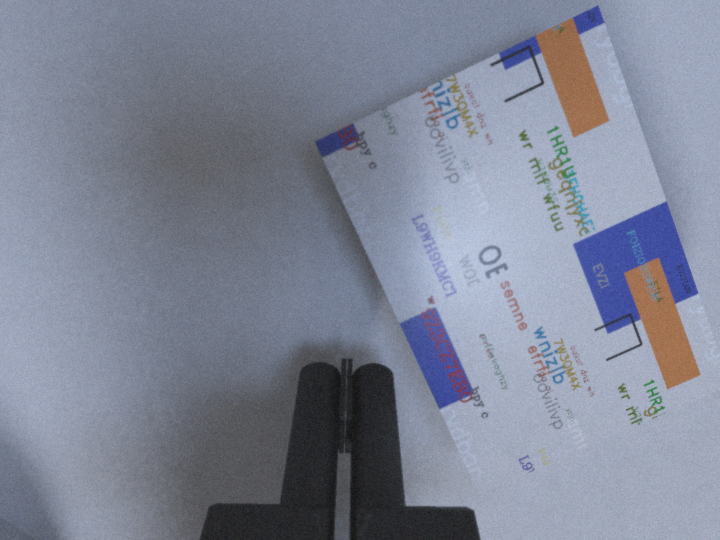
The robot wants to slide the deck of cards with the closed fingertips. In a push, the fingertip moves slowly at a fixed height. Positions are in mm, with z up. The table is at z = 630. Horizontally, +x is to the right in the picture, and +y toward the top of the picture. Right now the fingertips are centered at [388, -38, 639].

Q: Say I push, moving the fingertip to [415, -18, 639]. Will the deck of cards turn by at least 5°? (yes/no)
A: no

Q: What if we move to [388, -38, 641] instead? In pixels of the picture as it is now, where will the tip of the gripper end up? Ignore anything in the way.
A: [346, 379]

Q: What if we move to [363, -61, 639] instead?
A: [257, 454]

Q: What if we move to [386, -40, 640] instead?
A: [338, 382]

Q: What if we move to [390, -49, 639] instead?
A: [353, 414]

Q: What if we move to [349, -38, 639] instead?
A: [201, 377]
